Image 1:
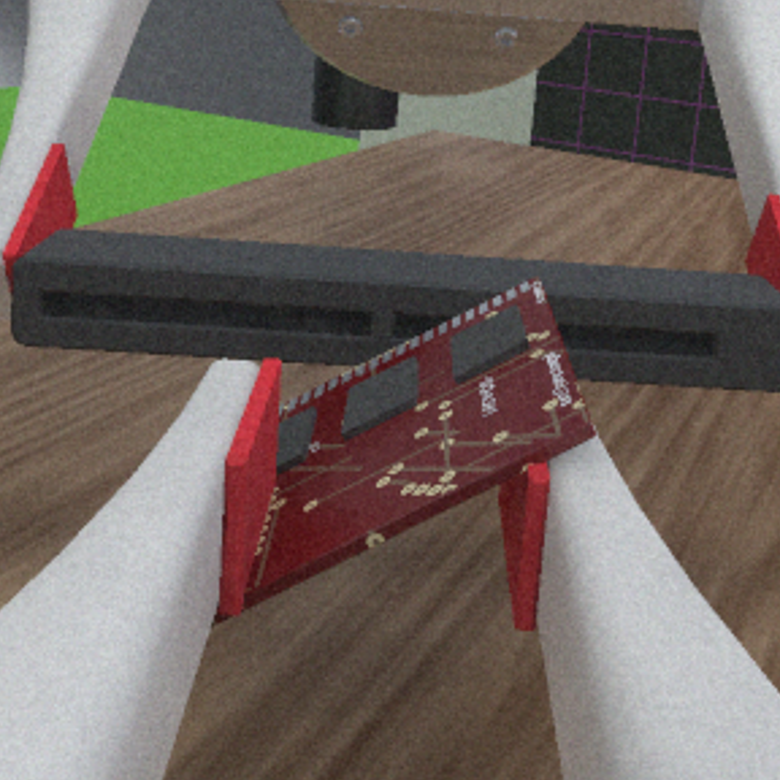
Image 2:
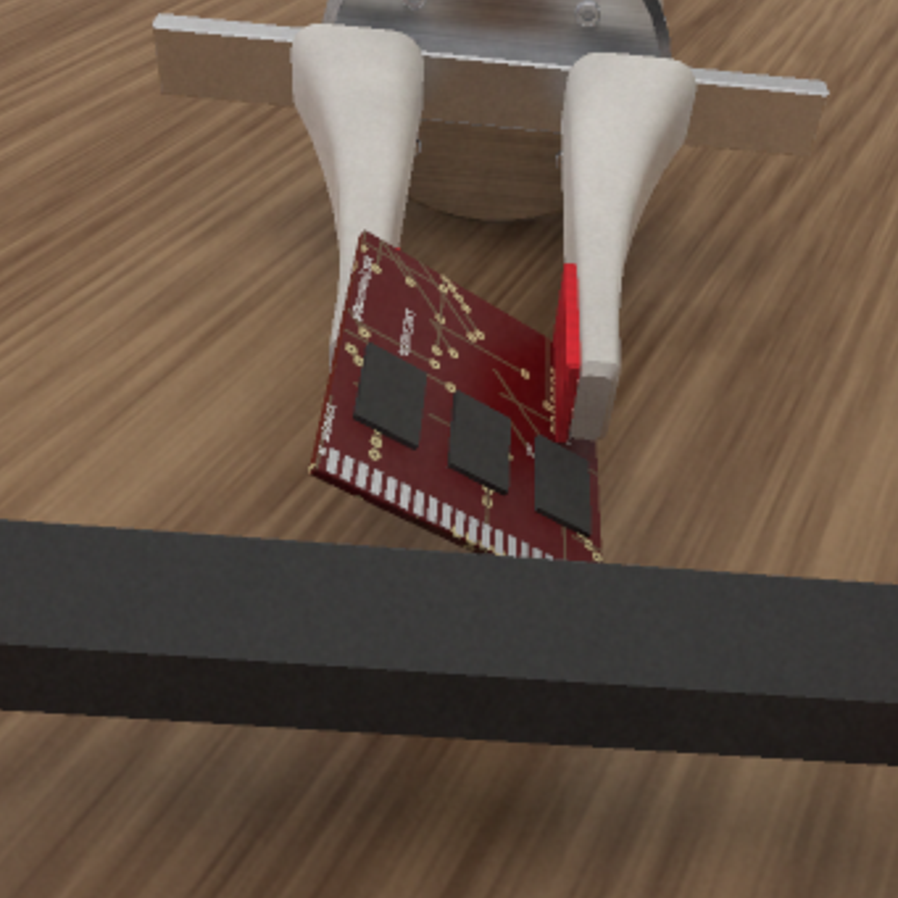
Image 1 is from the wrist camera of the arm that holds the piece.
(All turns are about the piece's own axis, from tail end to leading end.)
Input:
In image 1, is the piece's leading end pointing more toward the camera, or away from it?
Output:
Away

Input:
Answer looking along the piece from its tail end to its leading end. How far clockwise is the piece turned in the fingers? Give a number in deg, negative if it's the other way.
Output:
-32

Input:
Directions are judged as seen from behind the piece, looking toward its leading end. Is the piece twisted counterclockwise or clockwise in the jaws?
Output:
Counterclockwise

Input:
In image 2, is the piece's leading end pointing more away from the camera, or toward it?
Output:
Toward
